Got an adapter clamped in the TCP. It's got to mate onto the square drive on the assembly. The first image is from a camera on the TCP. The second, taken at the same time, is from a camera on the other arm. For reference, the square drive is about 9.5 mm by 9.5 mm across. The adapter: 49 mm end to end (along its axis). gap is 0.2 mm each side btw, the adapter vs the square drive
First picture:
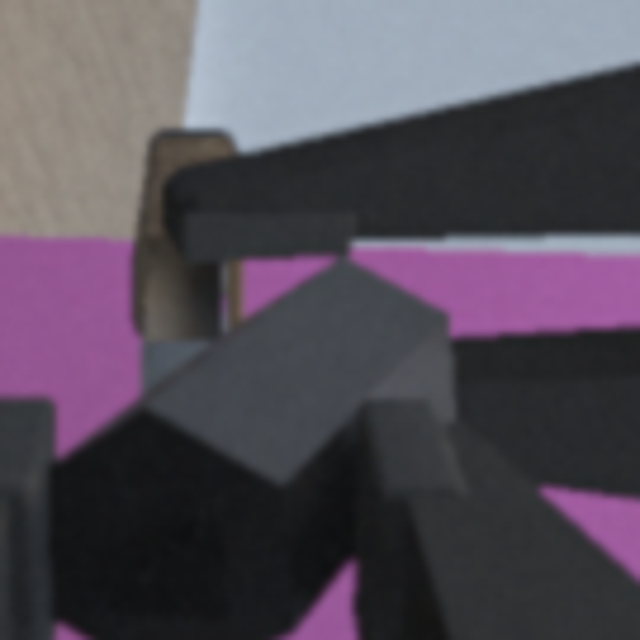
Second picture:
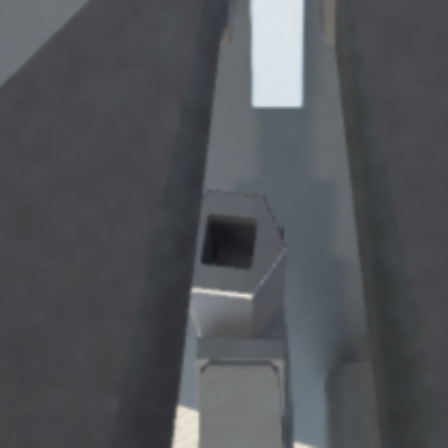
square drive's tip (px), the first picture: [183, 383]
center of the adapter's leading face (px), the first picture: [352, 370]
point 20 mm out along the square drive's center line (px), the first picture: [181, 446]
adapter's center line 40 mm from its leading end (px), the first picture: [205, 511]
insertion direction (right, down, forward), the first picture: [0.02, -0.35, 0.94]
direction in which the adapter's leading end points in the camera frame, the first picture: [0.37, -0.31, 0.87]
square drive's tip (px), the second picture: [277, 90]
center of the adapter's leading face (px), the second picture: [229, 241]
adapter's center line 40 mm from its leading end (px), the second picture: [234, 302]
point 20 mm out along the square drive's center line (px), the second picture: [277, 164]
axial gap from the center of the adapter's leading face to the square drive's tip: 23.7 mm
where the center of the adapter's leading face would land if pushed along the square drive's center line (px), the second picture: [225, 150]
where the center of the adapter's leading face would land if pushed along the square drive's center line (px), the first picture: [336, 302]
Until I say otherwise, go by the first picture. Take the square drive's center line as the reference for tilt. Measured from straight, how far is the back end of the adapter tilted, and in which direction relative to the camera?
3°, toward the camera
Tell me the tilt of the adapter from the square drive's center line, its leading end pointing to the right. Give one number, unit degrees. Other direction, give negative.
20
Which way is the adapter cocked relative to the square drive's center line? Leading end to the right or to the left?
right
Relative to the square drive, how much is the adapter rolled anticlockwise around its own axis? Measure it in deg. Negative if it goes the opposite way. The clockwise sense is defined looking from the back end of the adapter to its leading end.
6
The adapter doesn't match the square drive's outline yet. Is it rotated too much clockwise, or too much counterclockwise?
It's rotated too much counterclockwise.
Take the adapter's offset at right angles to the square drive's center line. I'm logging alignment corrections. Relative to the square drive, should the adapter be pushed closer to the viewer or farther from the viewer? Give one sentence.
It should be pushed farther from the viewer.
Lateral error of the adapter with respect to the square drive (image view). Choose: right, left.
Right
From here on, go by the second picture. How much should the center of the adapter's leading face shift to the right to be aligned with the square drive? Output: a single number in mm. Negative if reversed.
9.8
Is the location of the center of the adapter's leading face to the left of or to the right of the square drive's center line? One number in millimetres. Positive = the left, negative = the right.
9.8
